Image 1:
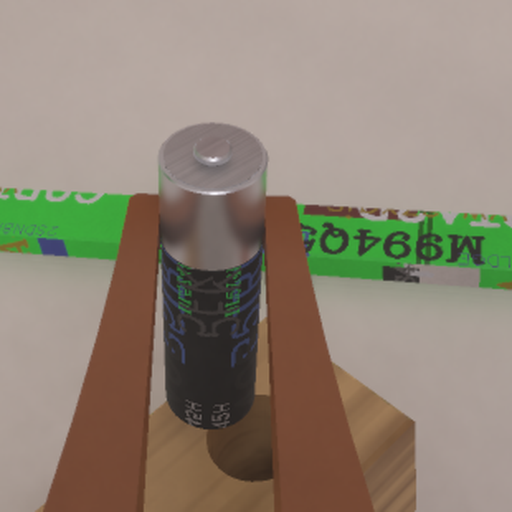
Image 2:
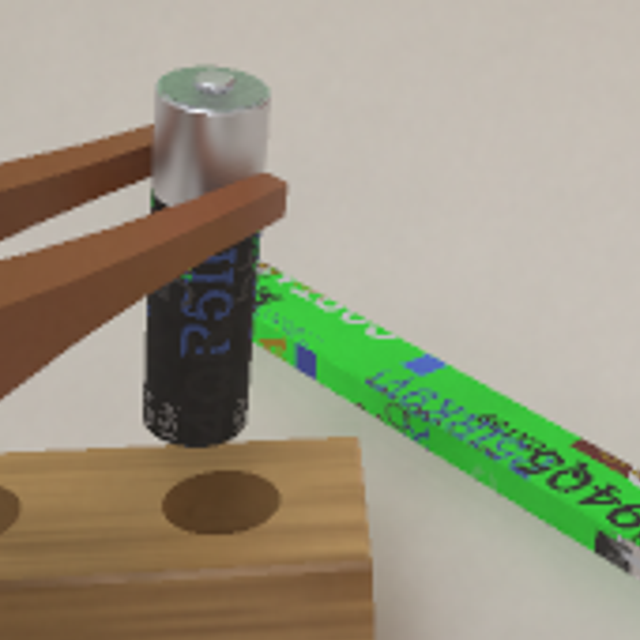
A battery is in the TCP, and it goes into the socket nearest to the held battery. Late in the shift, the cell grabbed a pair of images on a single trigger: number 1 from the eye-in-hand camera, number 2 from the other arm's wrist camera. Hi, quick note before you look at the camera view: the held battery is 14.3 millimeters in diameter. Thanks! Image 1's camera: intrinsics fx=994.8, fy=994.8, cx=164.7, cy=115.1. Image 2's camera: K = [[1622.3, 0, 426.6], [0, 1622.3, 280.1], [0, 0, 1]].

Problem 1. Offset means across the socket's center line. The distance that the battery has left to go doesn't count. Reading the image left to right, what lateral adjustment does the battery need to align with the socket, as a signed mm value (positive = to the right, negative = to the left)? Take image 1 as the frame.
+5.8 mm

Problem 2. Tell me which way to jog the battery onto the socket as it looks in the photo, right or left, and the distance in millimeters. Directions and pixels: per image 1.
Right, 5.8 millimeters

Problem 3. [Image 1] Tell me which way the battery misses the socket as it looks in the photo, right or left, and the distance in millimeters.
Left, 5.8 millimeters

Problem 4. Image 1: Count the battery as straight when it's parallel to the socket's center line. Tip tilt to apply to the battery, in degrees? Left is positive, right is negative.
-8°

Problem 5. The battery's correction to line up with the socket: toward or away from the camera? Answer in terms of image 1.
Toward
